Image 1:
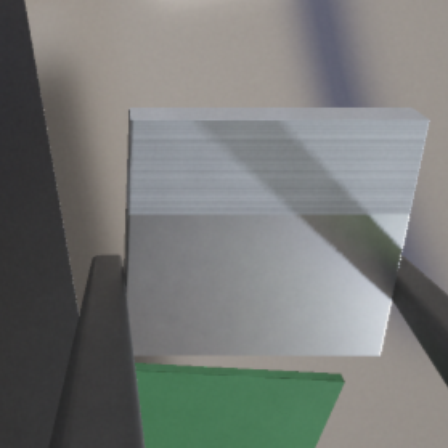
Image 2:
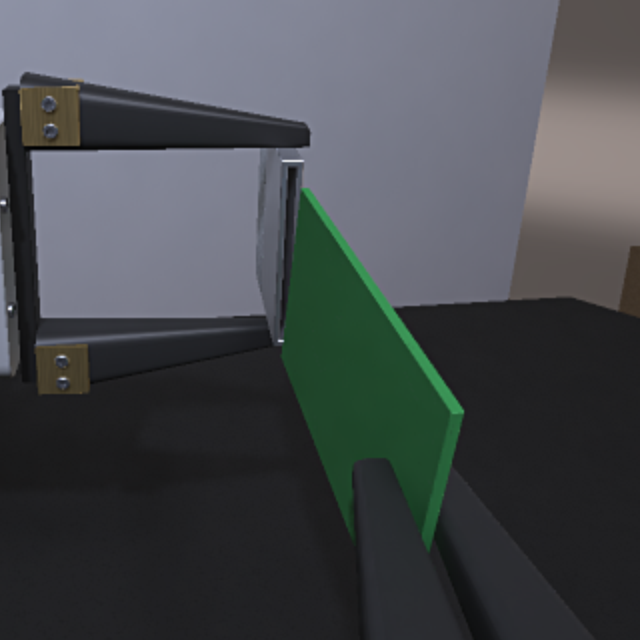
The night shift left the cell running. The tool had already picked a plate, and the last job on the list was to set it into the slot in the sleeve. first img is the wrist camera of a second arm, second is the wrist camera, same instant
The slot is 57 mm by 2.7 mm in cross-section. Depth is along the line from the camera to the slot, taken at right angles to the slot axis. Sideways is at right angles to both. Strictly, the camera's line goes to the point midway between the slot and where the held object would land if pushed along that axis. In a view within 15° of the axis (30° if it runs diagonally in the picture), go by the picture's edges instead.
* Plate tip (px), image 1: [233, 371]
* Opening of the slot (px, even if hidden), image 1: [248, 345]
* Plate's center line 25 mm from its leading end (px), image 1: [212, 435]
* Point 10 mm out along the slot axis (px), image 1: [244, 378]
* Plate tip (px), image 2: [294, 276]
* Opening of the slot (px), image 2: [288, 257]
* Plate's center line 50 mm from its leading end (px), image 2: [347, 382]
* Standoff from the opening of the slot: 8.7 mm
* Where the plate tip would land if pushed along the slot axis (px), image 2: [290, 265]
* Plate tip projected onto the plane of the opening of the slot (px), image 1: [236, 343]
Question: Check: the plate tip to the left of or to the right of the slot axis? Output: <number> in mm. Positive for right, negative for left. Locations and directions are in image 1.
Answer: -2.7
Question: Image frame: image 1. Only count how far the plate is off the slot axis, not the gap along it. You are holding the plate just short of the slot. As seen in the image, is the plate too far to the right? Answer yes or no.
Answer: No
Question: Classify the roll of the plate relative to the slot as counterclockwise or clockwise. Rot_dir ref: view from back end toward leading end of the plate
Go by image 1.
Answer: Clockwise
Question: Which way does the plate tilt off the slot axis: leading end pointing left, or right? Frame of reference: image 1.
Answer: Right
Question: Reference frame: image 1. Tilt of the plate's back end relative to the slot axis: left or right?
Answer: Left
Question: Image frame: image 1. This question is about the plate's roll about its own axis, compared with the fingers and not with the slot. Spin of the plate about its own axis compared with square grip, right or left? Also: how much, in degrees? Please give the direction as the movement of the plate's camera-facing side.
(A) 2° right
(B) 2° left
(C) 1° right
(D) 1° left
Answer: A
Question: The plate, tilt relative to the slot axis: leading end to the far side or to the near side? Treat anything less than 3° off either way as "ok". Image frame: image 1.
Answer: Near side
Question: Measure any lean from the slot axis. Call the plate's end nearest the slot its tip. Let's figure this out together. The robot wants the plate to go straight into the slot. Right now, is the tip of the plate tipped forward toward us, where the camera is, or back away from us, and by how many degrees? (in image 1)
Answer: Forward toward us, 4 degrees.
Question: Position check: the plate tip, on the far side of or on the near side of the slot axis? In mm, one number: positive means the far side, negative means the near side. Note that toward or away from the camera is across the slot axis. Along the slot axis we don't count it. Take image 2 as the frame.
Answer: 2.7
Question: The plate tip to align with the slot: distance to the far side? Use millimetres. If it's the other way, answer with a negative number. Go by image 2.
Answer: -2.7
